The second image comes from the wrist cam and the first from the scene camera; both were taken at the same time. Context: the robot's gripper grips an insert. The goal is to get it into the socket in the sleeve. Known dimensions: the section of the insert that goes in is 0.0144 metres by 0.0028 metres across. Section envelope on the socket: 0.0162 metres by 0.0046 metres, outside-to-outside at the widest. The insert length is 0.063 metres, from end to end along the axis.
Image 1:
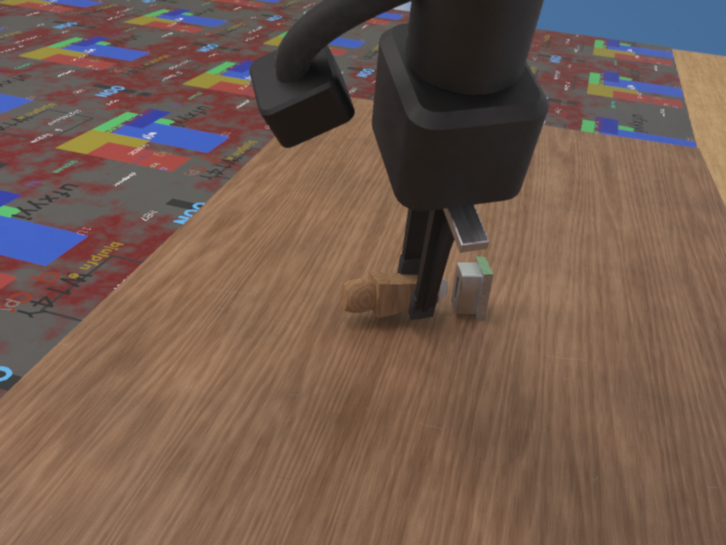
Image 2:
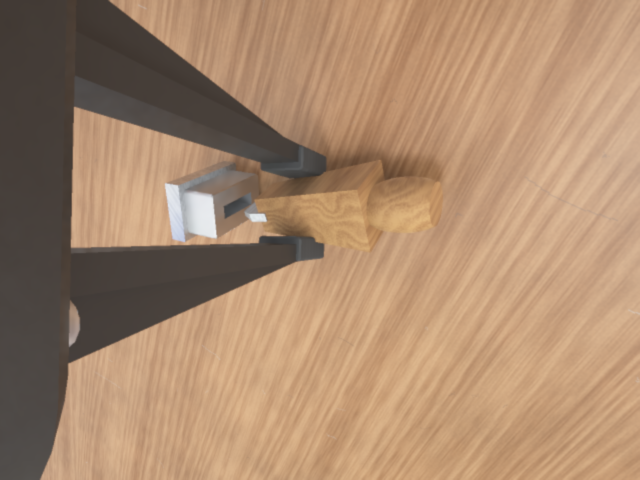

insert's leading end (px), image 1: [447, 288]
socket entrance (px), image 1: [456, 288]
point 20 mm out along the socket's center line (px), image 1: [422, 288]
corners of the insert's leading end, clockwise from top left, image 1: [447, 280], [448, 281], [447, 295], [445, 294]
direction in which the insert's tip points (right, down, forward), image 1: [0.96, -0.08, 0.28]
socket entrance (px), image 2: [238, 205]
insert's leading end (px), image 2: [251, 207]
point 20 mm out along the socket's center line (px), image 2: [288, 214]
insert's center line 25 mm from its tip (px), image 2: [315, 206]
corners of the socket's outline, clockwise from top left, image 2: [223, 206], [250, 192], [251, 204], [224, 219]
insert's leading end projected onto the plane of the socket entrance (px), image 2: [238, 205]
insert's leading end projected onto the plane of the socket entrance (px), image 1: [456, 288]

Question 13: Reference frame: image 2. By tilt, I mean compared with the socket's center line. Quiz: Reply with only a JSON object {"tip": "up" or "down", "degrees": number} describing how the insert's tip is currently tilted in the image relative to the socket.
{"tip": "down", "degrees": 9}

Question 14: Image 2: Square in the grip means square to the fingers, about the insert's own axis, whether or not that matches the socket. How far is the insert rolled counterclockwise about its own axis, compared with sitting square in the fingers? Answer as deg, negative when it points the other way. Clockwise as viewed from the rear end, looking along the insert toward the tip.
+31

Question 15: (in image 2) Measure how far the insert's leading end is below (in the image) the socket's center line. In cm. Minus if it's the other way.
0.00

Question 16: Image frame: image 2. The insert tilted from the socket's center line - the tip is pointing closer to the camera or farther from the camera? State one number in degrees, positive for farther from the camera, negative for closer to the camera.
+5

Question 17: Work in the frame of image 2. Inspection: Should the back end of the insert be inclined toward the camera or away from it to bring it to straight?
The back end should be inclined 5° away from the camera.

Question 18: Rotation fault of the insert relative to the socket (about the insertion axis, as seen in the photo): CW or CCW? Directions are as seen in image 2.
CCW

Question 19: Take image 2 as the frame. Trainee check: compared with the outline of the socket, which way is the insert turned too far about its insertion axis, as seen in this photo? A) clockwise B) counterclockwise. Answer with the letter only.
B

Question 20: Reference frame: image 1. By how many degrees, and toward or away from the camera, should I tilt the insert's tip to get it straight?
9 degrees, toward the camera.
